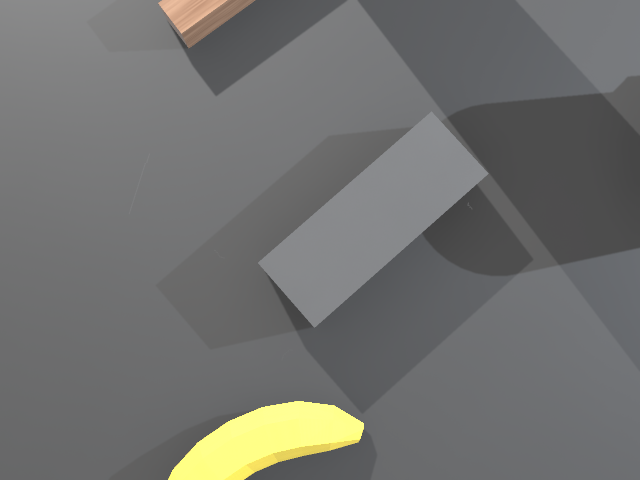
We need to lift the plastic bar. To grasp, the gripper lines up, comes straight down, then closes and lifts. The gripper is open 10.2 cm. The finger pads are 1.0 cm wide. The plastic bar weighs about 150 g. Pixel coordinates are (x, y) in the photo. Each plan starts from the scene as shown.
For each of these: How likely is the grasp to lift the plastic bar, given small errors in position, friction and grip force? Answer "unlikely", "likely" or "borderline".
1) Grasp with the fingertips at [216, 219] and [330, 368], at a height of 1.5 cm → unlikely
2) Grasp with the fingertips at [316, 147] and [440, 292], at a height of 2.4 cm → likely
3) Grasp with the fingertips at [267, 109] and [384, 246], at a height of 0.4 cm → unlikely
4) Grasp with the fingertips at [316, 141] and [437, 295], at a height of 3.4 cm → unlikely
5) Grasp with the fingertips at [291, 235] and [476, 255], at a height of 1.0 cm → unlikely
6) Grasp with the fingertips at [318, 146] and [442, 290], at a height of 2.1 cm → likely
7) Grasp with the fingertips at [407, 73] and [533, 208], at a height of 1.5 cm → unlikely
